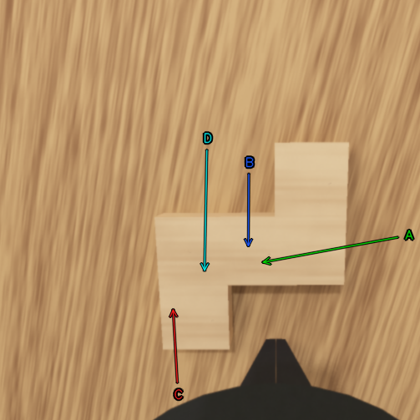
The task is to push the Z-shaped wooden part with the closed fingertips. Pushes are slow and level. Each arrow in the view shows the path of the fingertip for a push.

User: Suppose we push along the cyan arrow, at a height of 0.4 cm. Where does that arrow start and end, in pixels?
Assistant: From (206, 149) to (204, 270)

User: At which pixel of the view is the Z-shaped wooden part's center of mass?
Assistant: (251, 247)

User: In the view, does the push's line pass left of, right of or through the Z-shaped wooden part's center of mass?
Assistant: Left of it

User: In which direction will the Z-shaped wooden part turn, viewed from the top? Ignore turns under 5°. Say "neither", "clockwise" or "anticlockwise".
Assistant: anticlockwise
